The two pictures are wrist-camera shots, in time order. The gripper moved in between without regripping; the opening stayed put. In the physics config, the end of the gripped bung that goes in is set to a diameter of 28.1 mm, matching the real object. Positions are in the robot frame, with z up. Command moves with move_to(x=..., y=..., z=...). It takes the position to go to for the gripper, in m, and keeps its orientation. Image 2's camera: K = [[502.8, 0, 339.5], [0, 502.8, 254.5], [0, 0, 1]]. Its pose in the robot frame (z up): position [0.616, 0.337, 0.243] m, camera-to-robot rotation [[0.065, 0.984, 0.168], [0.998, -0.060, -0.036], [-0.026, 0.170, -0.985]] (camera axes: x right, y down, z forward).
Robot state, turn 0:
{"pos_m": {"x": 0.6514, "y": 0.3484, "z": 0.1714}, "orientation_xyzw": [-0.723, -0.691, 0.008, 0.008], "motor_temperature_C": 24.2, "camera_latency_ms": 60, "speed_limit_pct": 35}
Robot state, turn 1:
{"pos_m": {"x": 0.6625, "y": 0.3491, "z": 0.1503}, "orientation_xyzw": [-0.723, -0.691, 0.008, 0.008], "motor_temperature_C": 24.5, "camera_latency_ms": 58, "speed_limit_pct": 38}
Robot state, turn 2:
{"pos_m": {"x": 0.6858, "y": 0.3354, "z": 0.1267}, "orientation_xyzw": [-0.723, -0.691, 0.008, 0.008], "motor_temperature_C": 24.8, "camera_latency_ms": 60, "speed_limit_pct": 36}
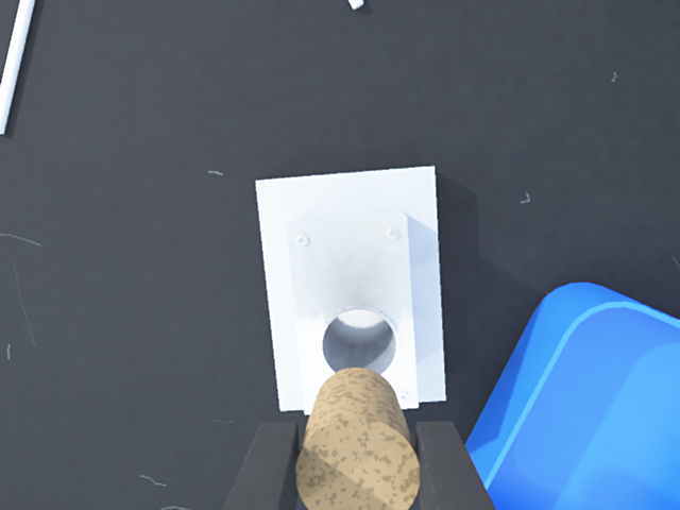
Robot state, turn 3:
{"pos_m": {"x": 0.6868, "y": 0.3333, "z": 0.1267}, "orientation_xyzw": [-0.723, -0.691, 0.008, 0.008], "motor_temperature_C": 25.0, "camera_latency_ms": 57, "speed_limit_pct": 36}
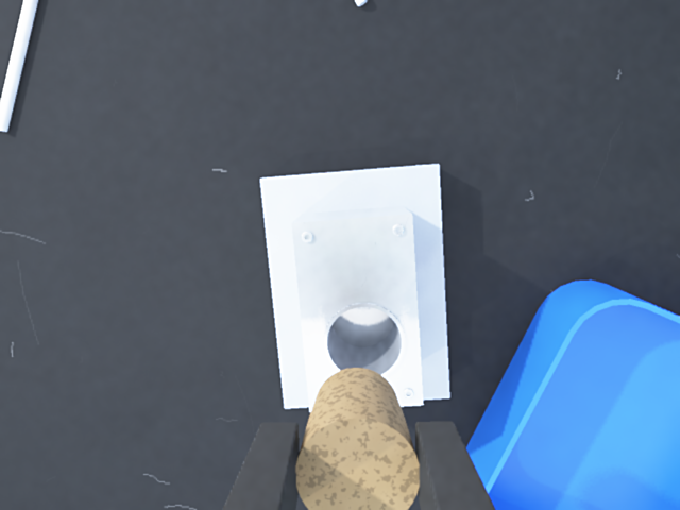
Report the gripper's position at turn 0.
{"x": 0.6514, "y": 0.3484, "z": 0.1714}
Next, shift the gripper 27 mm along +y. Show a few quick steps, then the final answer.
Now at {"x": 0.6868, "y": 0.3333, "z": 0.1267}
Move by {"x": 0.0000, "y": 0.0270, "z": 0.0000}
x: 0.6868 + 0.0000 = 0.6868
y: 0.3333 + 0.0270 = 0.3603
z: 0.1267 + 0.0000 = 0.1267
=> move_to(x=0.6868, y=0.3603, z=0.1267)
